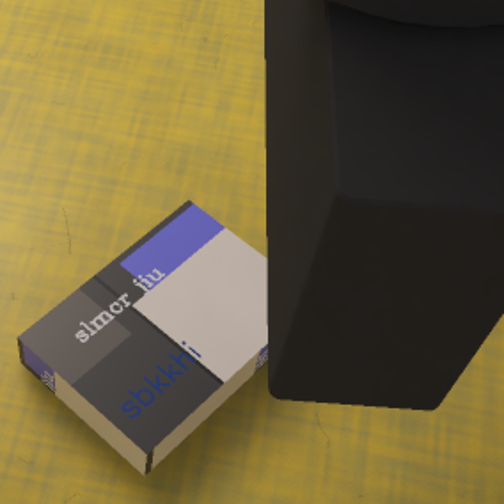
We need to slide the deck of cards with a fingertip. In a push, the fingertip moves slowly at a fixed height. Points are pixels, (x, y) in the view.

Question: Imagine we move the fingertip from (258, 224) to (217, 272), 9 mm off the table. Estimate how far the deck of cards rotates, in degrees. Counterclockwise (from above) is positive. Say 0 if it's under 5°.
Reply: 0
